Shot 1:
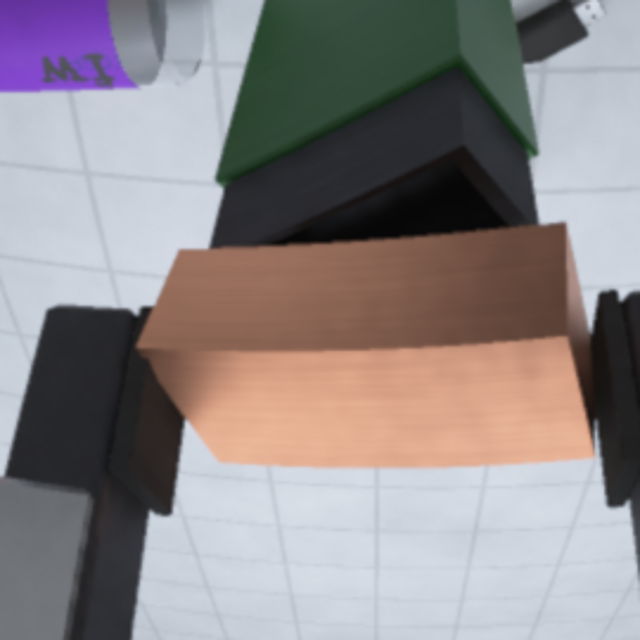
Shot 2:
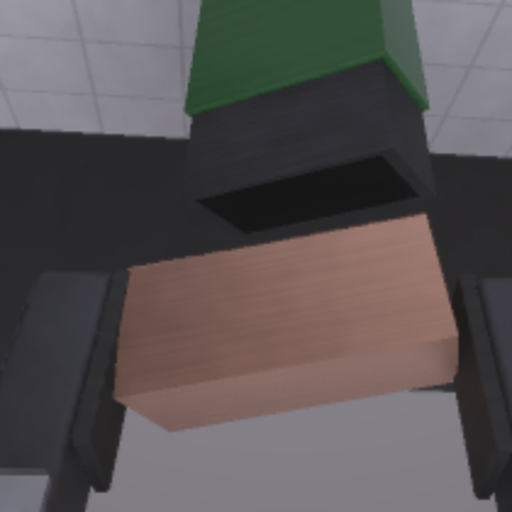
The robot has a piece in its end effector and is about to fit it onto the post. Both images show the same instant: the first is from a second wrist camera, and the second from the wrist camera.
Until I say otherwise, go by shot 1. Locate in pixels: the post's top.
(369, 255)
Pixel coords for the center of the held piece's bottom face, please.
(389, 307)
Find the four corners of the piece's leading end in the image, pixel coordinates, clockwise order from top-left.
(179, 247), (566, 219), (593, 350), (249, 367)
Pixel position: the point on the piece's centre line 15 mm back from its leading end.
(370, 402)
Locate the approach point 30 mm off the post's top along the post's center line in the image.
(358, 433)
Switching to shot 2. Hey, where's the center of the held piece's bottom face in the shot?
(288, 269)
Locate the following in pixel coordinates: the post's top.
(306, 198)
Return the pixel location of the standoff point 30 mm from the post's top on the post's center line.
(307, 401)
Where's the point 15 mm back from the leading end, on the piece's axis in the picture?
(298, 374)
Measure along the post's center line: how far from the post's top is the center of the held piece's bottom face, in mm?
12 mm
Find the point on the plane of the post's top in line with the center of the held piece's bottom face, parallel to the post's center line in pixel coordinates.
(289, 202)
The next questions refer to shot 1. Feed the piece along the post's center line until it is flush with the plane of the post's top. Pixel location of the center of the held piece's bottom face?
(391, 245)
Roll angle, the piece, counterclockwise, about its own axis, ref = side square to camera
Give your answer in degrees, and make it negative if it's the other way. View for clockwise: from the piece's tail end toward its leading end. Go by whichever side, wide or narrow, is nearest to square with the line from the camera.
21
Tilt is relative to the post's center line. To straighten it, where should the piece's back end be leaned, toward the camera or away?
It should be leaned toward the camera.
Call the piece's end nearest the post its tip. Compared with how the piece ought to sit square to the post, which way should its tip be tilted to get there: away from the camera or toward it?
Away from the camera
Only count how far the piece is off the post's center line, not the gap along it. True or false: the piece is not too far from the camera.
True
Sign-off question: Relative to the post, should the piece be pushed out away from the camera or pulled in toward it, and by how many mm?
Out away from the camera, 2 mm
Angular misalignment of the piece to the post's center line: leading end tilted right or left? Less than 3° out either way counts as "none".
right
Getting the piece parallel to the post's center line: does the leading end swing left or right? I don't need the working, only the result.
left
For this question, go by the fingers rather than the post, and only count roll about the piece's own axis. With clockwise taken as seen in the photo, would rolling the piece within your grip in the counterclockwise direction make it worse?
Yes
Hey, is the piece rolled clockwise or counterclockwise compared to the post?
clockwise
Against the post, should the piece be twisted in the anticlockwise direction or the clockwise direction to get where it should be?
anticlockwise
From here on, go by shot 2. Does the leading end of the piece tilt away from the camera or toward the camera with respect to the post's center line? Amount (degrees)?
away, 1°
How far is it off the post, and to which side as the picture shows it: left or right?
3 mm to the left
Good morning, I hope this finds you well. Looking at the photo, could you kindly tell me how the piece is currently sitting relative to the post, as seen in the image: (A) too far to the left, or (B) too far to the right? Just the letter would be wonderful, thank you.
A
